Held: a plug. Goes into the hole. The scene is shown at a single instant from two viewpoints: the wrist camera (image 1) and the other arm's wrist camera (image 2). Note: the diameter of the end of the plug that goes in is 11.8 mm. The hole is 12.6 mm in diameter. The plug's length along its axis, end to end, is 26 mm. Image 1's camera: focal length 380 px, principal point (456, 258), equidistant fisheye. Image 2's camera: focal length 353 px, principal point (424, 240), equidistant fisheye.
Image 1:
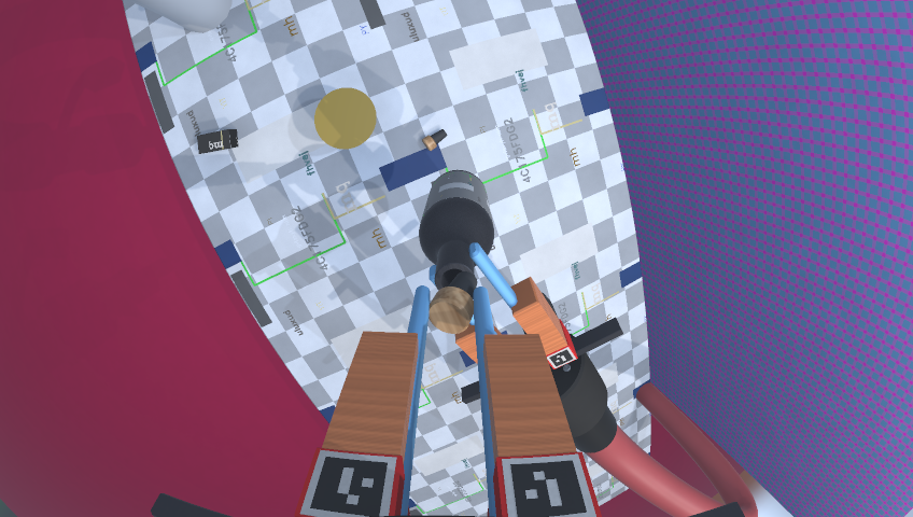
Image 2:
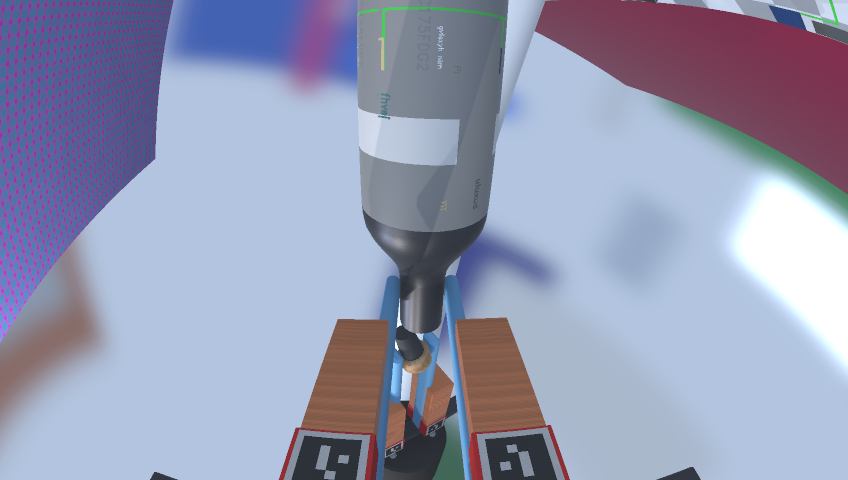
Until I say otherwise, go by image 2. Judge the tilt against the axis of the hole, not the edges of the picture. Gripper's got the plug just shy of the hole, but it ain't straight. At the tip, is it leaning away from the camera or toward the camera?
Toward
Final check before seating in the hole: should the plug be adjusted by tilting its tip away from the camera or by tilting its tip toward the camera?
It should be adjusted by tilting its tip 5° away from the camera.
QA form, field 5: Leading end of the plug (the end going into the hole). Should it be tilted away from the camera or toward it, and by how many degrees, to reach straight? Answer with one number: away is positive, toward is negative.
5°
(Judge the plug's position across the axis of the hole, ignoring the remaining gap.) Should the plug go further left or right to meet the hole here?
right
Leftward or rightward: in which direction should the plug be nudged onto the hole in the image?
Rightward
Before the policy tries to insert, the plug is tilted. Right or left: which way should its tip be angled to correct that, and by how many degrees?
Right, 16 degrees
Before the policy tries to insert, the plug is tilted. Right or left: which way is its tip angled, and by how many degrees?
Left, 16 degrees
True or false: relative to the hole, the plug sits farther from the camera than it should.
True
